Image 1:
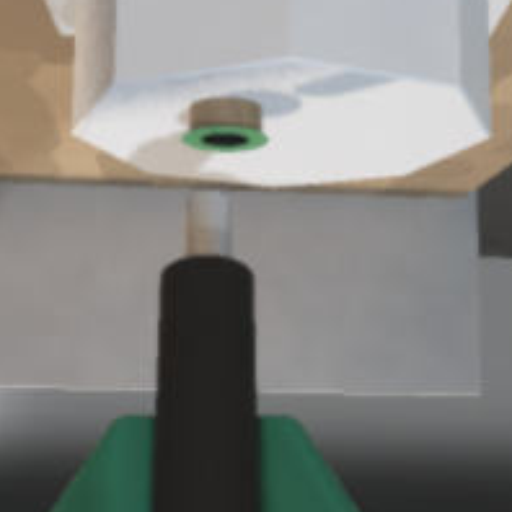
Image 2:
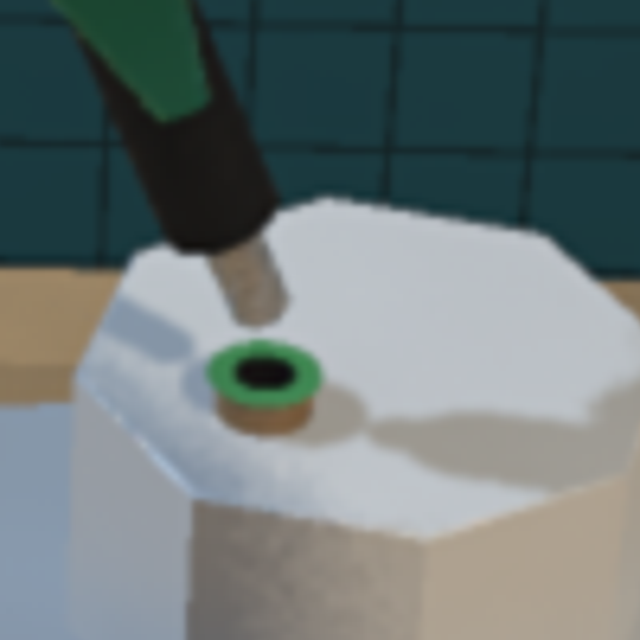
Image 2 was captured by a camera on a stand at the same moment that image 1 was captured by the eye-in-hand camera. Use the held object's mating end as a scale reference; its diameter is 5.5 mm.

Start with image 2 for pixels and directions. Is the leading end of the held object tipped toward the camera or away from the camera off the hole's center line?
Away
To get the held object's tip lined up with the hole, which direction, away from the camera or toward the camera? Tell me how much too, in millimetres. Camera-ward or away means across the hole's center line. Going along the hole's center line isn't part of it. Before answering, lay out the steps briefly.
Image 2: leading end at [264, 315], hole at [265, 373]
Image 1: leading end at [207, 200], hole at [225, 139]
Let g be the gap along the axis, d the offset away from image 2's camera, and s the offset to the right in image 2
s ≈ -0.4 mm
In image 2 it looks 5.2 mm out along the axis: 0.83 g + 0.56 d = 5.2
In image 1 it looks -2.0 mm across the axis (right is positive): 0.99 d - 0.16 s = -2.0
Solving: g = 7.7 mm, d = -2.1 mm
So: 2.1 mm away
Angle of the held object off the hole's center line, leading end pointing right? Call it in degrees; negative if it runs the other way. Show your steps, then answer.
Leading end at [264, 315]
20 mm back along its center line: [187, 137]
If it were straight, that would be at [276, 121]
The difference has a component of 87.7 px left
At about 11.63 px/mm, that's 87.7 / 11.63 = 7.5 mm
Its tail end leans asin(7.5 / 20) = 22° that way, so its leading end points right
So: 22
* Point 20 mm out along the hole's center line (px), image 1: [222, 304]
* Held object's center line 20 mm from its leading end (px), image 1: [206, 350]
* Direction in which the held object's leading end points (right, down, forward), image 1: [0.00, -0.86, 0.51]
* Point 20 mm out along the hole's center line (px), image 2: [276, 184]
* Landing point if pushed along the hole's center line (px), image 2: [260, 386]
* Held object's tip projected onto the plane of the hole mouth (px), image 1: [208, 137]
